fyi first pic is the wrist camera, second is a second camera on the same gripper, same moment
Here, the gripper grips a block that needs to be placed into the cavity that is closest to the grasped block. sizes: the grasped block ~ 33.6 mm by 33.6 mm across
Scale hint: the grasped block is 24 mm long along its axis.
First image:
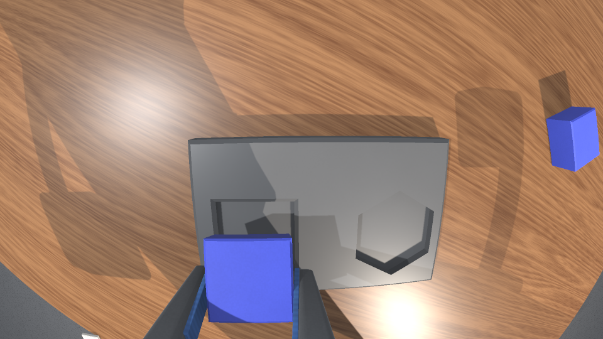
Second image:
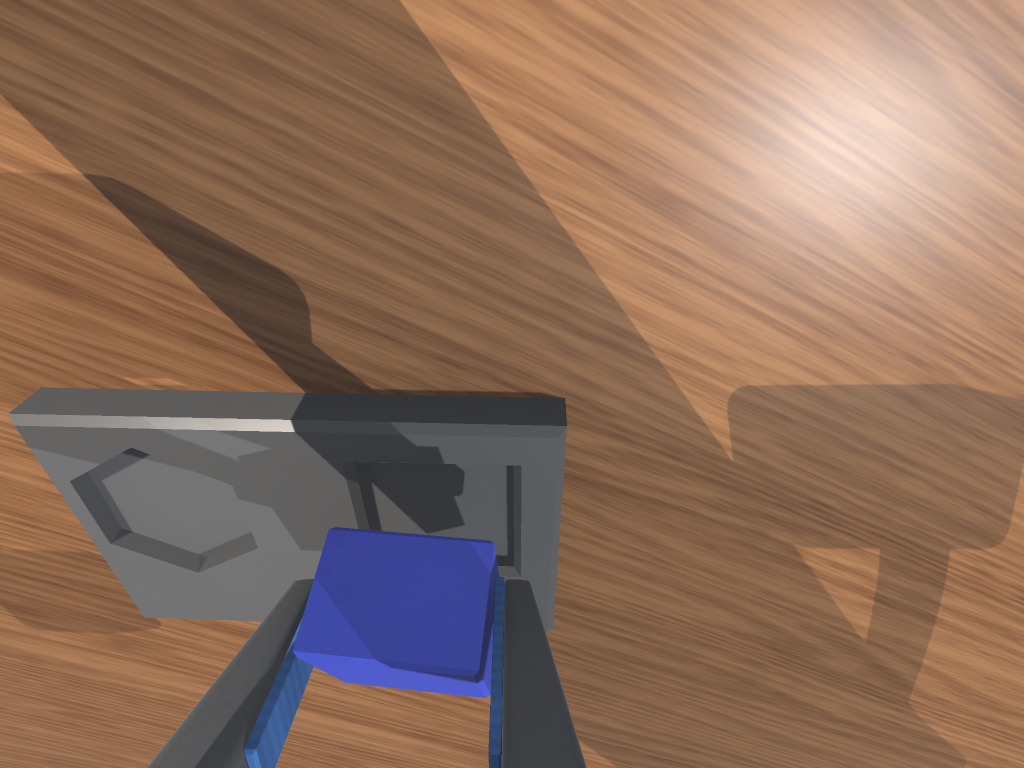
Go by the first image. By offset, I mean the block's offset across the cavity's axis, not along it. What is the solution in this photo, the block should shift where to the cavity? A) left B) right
A

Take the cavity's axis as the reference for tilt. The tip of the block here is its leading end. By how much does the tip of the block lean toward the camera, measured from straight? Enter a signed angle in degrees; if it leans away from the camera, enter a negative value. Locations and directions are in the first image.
-20°

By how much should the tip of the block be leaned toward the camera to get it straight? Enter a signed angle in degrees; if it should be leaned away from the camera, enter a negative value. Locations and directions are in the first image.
20°

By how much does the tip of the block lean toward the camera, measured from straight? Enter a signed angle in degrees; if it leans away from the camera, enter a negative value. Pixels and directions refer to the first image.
-20°

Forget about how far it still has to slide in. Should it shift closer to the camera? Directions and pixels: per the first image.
Yes

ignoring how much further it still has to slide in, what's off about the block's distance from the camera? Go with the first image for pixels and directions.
it's too far
